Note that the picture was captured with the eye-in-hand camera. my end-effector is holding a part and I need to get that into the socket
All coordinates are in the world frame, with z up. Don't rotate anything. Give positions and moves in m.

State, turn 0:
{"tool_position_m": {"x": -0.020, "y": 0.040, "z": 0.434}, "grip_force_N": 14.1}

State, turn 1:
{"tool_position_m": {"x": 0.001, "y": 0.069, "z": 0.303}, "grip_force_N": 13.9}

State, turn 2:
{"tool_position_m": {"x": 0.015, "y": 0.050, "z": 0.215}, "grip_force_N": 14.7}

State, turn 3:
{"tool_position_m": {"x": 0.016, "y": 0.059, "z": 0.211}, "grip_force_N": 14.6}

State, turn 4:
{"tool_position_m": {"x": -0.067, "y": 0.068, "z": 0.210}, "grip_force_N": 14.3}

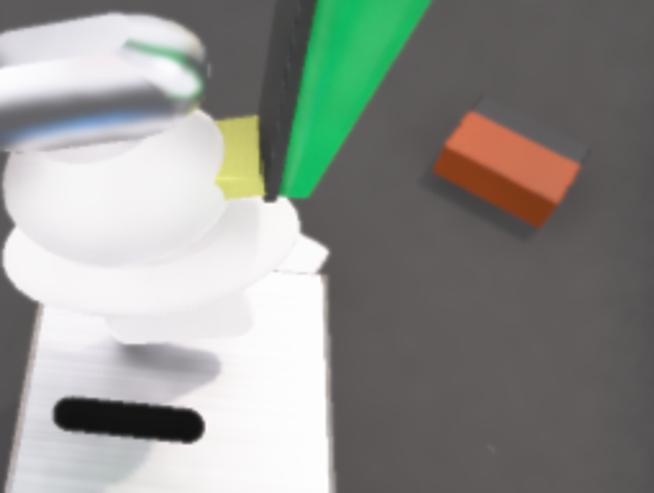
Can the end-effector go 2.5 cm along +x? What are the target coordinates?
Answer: {"x": -0.042, "y": 0.068, "z": 0.210}
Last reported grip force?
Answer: 14.3 N
